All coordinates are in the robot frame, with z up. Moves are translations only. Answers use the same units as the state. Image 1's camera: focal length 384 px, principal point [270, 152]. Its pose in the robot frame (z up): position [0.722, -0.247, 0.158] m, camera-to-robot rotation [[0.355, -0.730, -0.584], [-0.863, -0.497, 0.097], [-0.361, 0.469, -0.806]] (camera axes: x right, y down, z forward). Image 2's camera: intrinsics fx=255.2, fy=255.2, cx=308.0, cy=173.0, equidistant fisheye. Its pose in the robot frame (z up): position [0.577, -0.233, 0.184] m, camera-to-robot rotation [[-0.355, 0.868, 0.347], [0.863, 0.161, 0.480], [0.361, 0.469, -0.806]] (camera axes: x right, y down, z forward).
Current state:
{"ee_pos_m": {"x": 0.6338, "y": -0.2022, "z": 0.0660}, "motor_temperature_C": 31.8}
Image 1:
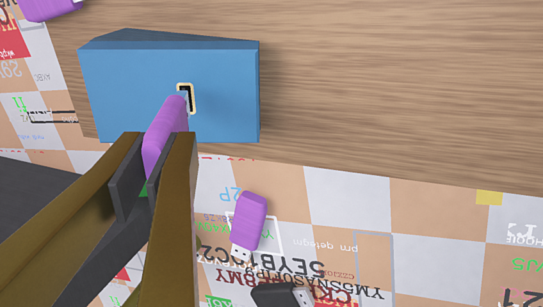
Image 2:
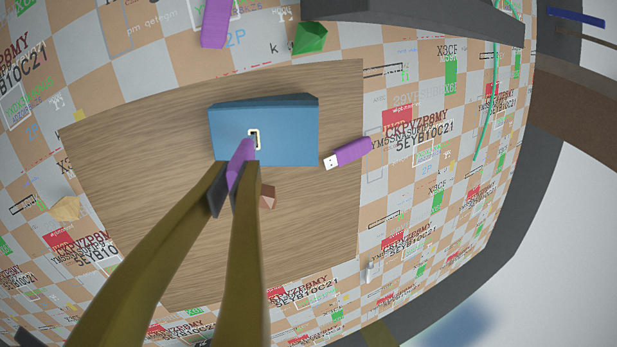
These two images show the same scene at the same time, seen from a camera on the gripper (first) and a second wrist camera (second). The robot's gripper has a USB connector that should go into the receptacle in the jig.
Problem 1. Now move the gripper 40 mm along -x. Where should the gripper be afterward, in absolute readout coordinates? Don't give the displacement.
{"x": 0.5938, "y": -0.2022, "z": 0.0660}
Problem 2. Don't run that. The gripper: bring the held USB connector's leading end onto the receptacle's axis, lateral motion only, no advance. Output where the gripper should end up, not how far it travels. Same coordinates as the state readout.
{"x": 0.6336, "y": -0.2022, "z": 0.0660}
